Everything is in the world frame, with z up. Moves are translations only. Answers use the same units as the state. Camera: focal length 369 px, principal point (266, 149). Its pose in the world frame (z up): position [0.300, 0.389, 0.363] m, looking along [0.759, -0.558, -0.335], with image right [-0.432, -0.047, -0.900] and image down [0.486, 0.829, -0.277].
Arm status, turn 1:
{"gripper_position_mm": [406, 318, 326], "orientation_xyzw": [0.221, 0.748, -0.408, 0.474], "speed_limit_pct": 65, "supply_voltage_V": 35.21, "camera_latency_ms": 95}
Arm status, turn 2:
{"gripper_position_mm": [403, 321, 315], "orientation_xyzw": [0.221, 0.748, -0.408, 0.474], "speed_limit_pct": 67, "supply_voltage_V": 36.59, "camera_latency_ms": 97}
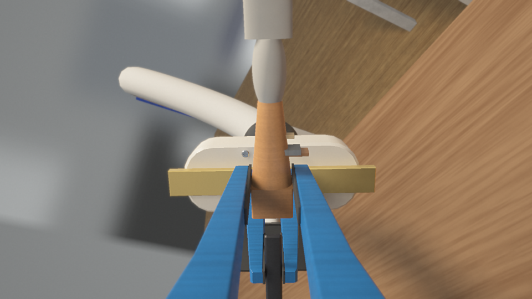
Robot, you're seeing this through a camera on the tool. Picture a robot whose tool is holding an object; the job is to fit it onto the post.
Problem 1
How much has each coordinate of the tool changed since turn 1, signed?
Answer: [-3, 3, -11]

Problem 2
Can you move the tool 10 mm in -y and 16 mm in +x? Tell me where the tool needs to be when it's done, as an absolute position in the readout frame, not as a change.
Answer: [419, 311, 315]

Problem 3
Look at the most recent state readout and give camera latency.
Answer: 97 ms
